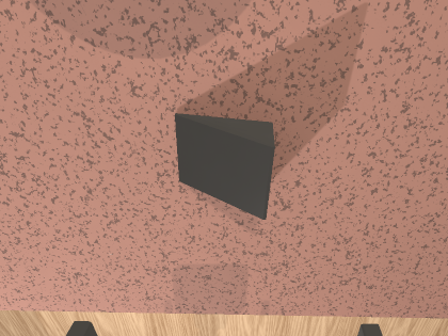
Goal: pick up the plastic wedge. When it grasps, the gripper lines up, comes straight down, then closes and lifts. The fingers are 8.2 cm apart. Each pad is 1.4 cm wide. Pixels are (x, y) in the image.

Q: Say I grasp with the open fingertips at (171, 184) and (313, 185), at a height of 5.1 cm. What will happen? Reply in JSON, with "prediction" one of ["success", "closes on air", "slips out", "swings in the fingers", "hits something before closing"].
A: {"prediction": "closes on air"}
